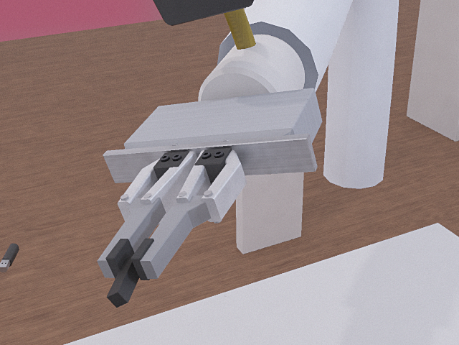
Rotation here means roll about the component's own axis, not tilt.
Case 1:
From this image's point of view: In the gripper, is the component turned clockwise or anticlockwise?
Anticlockwise

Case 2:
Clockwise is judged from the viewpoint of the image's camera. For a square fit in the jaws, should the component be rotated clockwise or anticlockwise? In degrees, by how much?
Clockwise, 20°

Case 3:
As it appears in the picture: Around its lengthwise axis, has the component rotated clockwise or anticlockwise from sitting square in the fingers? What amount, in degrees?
Anticlockwise, 20°

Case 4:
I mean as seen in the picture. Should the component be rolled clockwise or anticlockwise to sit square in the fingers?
Clockwise
